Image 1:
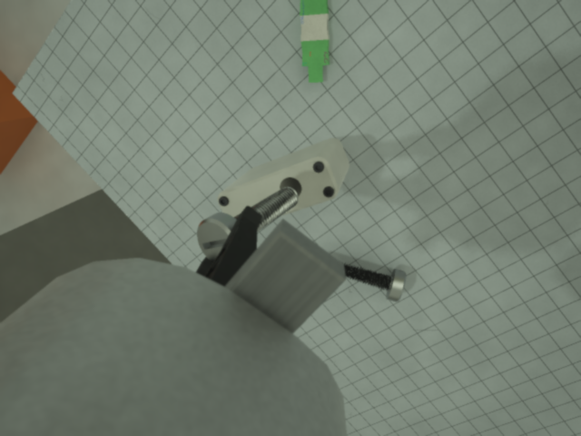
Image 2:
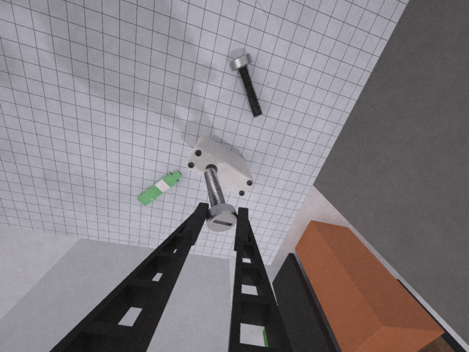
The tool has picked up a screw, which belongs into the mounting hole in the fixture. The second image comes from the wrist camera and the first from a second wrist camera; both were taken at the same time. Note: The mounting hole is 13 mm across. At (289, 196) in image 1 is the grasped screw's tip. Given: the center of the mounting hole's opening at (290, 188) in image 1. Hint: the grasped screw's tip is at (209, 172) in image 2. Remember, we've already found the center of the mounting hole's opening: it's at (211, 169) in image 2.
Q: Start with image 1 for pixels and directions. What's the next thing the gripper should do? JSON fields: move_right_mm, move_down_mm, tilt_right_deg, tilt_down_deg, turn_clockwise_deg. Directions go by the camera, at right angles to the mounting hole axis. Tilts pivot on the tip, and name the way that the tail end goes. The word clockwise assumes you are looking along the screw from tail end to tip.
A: {"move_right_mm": -2.4, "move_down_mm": -0.8, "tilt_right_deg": 17, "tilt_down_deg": -3, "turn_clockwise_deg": 0}
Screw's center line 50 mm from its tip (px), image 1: (230, 234)
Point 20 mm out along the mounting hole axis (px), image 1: (281, 199)
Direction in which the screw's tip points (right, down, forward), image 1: [0.52, -0.37, 0.77]
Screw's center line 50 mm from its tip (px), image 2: (220, 211)
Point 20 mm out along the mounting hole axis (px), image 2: (210, 178)
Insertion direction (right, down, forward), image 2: [-0.06, -0.43, 0.90]
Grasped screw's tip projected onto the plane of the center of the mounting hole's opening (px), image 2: (210, 167)
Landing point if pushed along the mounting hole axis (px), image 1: (294, 189)
